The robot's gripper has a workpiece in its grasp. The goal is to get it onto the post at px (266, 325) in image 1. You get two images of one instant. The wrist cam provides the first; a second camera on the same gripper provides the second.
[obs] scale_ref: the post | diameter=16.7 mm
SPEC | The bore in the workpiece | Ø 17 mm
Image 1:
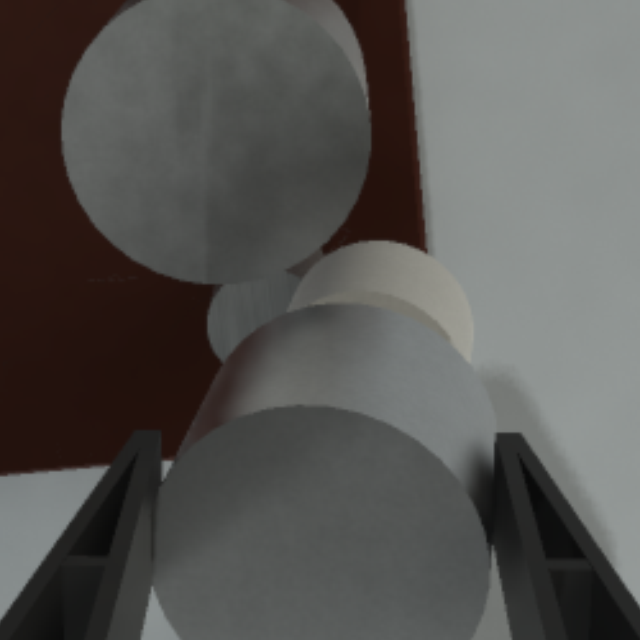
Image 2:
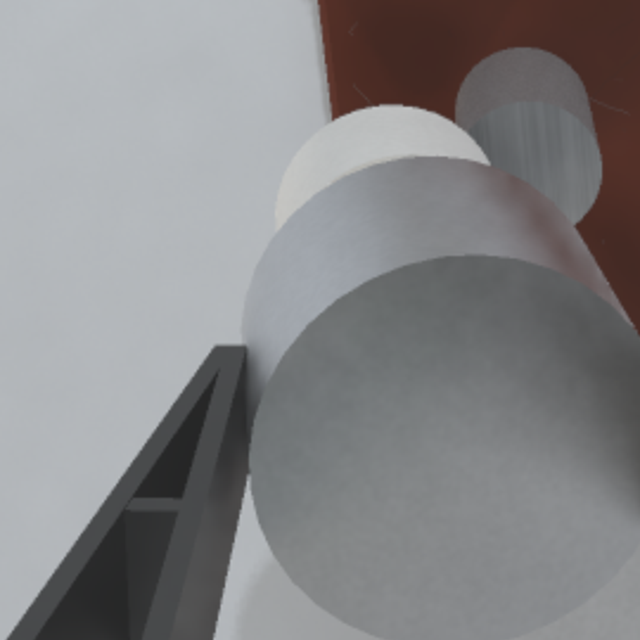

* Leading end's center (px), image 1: (380, 327)
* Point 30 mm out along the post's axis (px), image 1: (256, 413)
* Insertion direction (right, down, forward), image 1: [-0.01, -0.26, 0.96]
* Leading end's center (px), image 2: (388, 213)
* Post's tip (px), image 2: (528, 171)
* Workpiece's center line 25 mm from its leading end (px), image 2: (413, 295)
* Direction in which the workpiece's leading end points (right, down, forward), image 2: [-0.14, -0.23, 0.96]
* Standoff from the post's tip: 7.1 mm
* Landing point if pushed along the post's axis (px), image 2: (390, 191)
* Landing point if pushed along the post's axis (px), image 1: (379, 309)
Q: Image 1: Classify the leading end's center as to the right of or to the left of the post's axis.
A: Right
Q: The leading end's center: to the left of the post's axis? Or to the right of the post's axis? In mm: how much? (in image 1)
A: 15.6 mm right
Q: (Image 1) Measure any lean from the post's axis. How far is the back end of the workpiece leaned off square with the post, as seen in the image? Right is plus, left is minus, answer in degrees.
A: -8°
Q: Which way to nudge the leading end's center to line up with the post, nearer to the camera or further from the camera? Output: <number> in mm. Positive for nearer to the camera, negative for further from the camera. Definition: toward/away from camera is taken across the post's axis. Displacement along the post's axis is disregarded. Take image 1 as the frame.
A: -2.7
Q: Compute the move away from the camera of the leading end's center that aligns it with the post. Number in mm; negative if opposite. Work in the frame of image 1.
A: 2.7
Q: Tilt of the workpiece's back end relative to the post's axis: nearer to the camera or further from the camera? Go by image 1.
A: Further
